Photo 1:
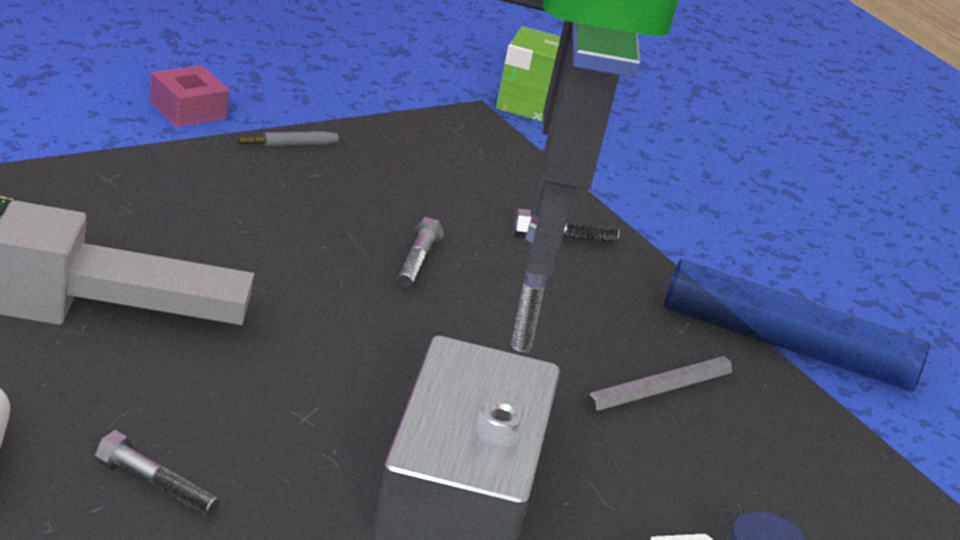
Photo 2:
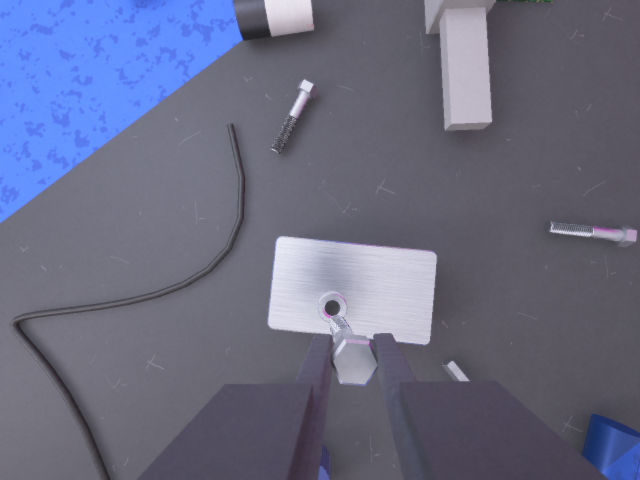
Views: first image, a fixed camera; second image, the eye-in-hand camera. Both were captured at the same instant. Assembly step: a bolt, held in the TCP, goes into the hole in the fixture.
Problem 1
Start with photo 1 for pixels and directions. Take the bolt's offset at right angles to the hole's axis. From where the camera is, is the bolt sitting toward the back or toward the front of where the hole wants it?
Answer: back
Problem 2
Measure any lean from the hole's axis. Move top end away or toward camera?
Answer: toward
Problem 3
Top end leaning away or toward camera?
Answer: away
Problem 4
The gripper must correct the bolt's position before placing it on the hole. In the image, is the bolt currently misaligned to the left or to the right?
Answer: To the right
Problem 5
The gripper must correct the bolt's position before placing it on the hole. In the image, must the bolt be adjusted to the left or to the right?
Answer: To the left
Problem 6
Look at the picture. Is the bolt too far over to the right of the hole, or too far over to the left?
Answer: right
